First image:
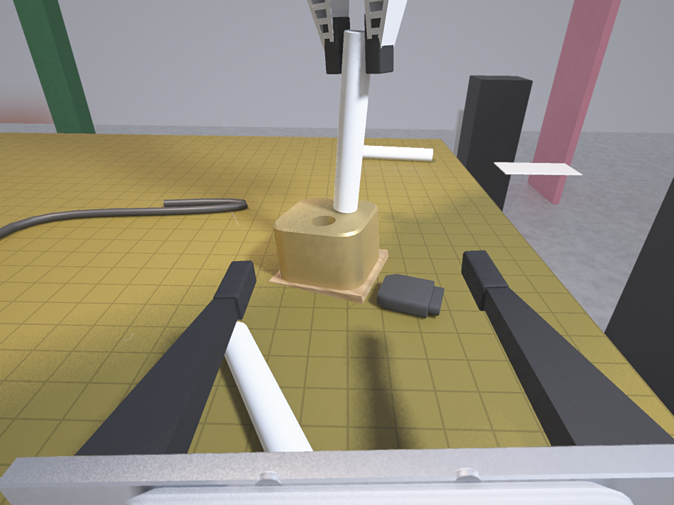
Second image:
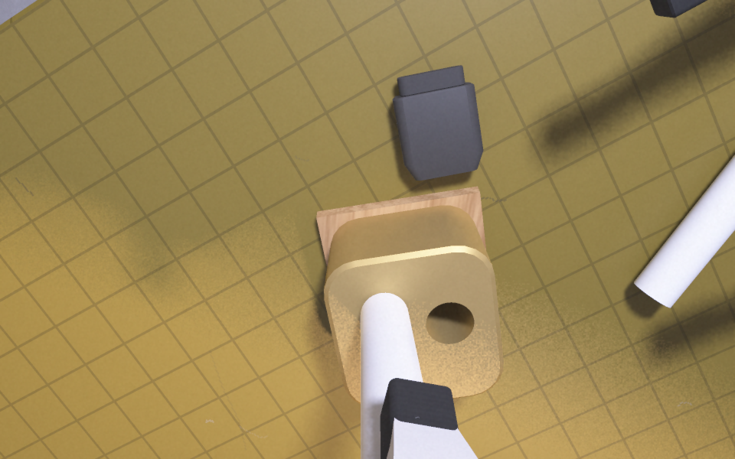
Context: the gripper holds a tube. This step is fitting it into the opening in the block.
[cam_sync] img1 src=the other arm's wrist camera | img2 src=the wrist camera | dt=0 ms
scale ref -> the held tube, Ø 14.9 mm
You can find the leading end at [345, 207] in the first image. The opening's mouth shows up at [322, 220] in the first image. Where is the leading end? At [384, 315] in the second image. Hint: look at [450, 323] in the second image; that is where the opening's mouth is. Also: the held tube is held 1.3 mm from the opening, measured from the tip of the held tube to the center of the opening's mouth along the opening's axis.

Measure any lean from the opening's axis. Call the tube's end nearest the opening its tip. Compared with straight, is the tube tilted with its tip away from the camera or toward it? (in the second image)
It's tilted with its tip away from the camera.
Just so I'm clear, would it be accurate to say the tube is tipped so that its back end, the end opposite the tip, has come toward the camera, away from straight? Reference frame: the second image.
Yes
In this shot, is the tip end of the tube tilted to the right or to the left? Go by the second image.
It's tilted to the left.
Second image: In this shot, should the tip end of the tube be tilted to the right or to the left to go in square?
It should be tilted to the right.
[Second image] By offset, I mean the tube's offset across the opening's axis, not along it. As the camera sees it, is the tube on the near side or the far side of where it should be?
the near side
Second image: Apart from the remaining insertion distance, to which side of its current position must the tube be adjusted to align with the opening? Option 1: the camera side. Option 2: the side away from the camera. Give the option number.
2
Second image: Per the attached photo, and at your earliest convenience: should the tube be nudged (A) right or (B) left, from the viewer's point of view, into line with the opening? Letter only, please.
A
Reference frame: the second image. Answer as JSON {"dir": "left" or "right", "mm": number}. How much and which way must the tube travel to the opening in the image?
{"dir": "right", "mm": 20}
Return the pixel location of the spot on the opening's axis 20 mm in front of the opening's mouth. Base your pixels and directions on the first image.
[319, 188]
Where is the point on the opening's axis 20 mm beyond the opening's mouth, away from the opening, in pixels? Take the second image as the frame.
[458, 360]
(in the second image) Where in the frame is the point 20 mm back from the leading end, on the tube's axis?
[387, 342]
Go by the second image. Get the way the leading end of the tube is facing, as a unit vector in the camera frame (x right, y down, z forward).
[-0.01, -0.23, 0.97]
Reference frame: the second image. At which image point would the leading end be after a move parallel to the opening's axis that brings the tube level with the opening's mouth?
[384, 313]
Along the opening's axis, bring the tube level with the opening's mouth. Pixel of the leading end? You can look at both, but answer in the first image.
[345, 209]
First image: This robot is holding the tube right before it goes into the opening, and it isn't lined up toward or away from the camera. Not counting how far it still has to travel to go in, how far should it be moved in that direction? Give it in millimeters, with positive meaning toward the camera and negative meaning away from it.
+15 mm
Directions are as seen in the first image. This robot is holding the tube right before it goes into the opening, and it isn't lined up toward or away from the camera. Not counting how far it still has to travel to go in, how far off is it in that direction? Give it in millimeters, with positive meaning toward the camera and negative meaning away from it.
-15 mm
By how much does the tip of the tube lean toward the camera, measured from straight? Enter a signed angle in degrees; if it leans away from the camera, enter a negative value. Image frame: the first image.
-6°
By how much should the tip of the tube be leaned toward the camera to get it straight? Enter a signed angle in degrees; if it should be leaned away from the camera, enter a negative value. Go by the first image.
6°
